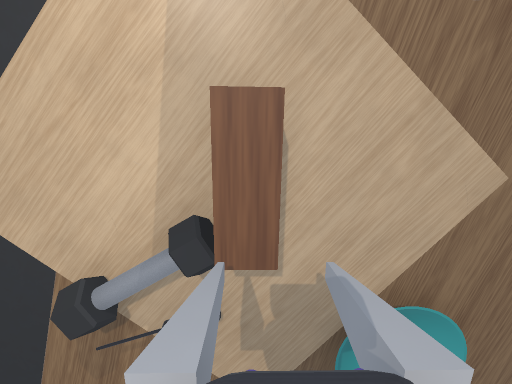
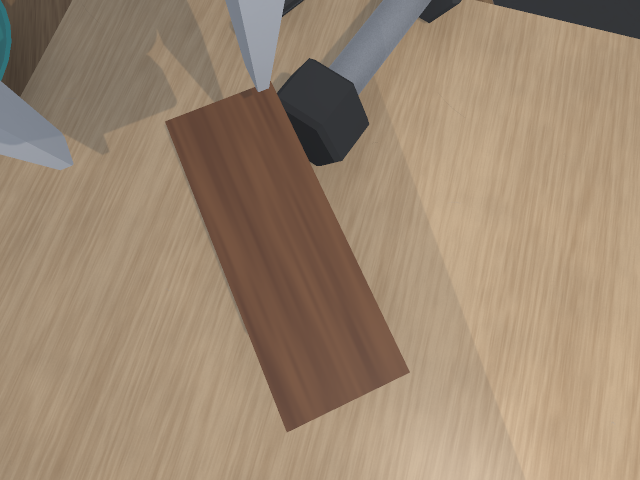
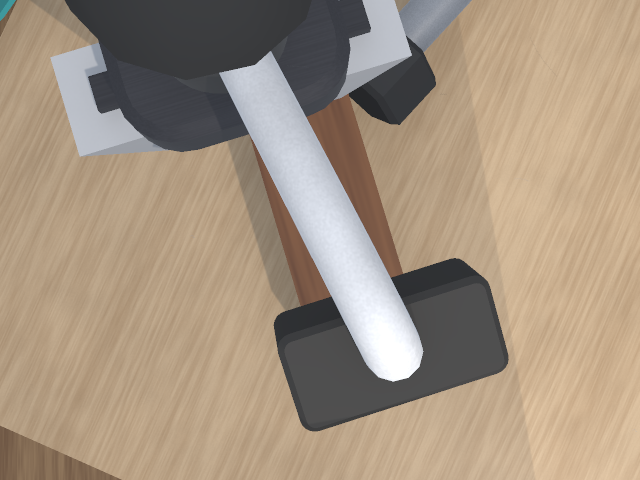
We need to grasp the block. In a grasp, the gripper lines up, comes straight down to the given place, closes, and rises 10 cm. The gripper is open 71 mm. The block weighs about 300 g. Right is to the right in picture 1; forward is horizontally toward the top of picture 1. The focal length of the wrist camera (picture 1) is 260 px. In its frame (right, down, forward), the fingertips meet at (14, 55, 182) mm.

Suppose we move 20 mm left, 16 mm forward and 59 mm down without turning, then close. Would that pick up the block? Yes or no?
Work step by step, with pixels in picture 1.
Open fingertips: (208, 218) and (287, 218)
Their height above the table: 37 mm
Way in: clear.
The fingers overlap it by 36 mm from their tips.
Width at the pads: 49 mm
Once gripped, the pads press on it head-on.
Weight: about 300 g
Center of mass: (247, 176), 39 mm horizontally from the middle of where it's gripped
The pads can hold that.
Answer: Yes

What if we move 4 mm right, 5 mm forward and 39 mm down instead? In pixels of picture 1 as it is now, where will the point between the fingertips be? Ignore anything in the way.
(275, 239)

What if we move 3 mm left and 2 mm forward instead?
(270, 267)
